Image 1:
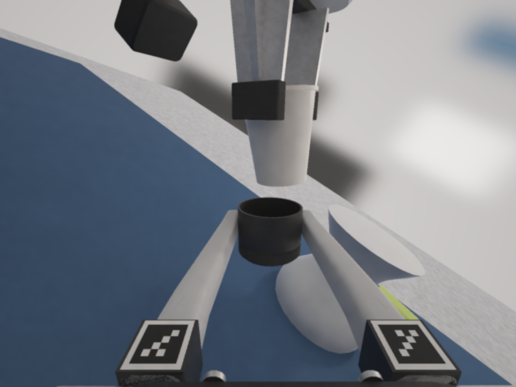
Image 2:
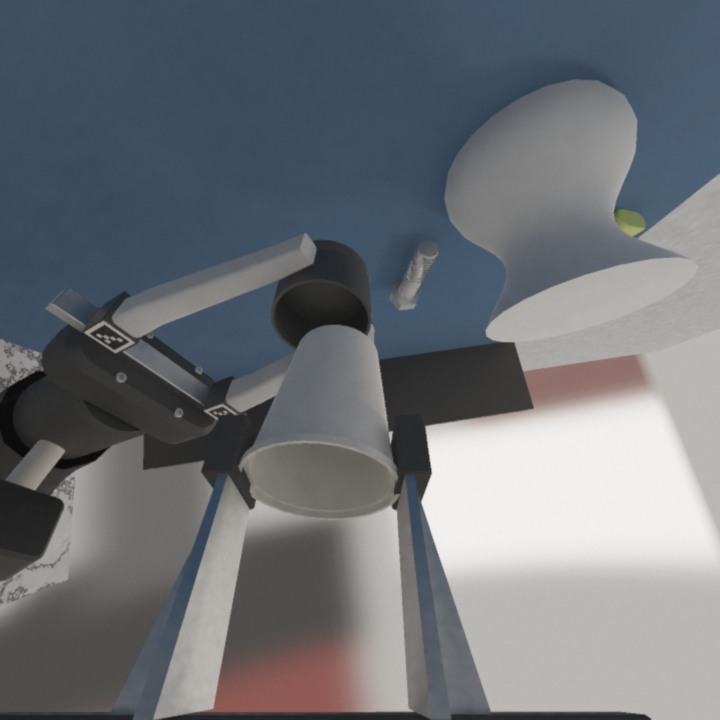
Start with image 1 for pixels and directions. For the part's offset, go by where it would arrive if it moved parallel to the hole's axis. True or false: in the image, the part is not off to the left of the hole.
True
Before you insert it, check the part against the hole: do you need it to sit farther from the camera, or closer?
Closer
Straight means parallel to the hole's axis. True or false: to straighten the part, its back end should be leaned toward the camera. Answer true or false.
false
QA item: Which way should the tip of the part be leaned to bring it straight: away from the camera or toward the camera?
The tip should be leaned 1.8° toward the camera.
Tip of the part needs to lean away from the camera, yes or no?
No
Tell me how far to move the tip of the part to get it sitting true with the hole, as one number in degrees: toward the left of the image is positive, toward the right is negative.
4.0°
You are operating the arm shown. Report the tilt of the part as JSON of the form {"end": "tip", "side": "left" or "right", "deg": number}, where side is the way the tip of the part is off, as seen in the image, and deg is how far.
{"end": "tip", "side": "right", "deg": 4.0}
